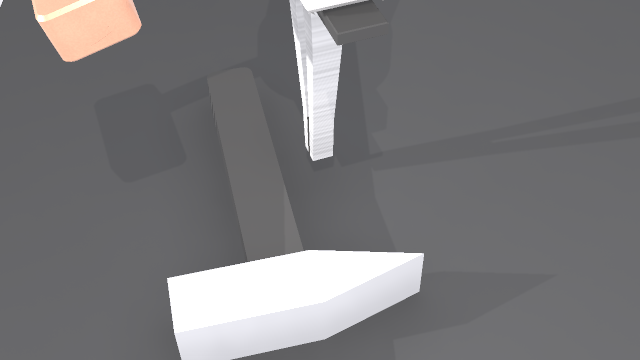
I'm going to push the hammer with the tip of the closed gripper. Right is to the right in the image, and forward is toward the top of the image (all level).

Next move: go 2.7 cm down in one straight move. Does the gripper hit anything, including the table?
Yes.
